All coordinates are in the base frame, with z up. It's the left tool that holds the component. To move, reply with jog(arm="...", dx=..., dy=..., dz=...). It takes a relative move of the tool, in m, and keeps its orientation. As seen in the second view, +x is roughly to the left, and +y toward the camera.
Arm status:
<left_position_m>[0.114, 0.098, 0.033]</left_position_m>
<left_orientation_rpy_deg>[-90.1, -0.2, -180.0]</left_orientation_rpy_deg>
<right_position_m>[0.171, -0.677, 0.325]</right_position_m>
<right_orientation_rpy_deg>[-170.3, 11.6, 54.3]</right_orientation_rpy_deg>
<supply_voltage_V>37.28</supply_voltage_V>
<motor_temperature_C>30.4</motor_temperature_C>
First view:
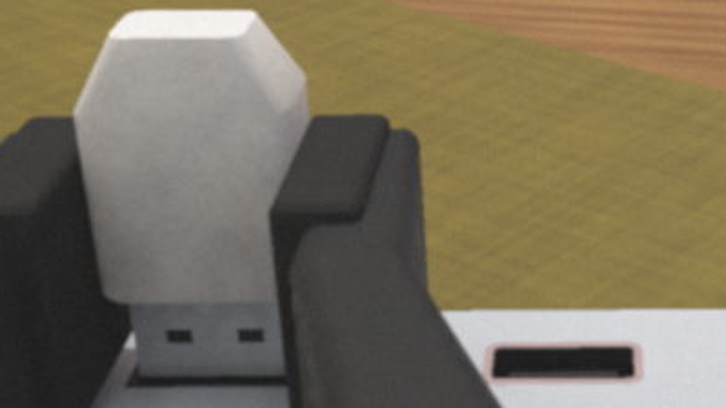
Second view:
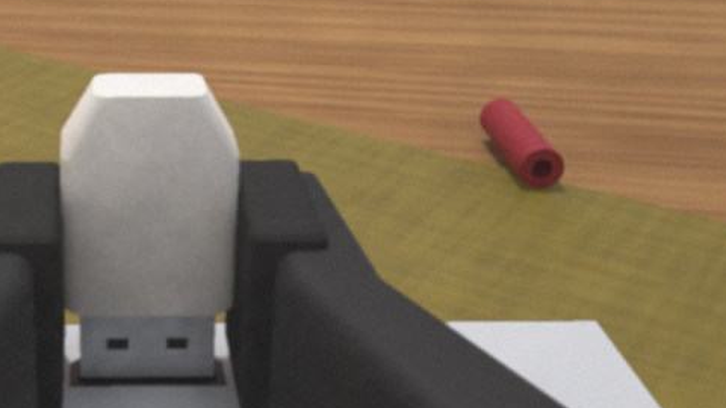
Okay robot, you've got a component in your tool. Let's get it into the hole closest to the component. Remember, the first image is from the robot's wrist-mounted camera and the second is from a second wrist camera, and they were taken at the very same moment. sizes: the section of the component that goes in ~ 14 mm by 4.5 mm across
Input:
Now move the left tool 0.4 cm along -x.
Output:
jog(arm="left", dx=-0.004, dy=0.000, dz=0.000)
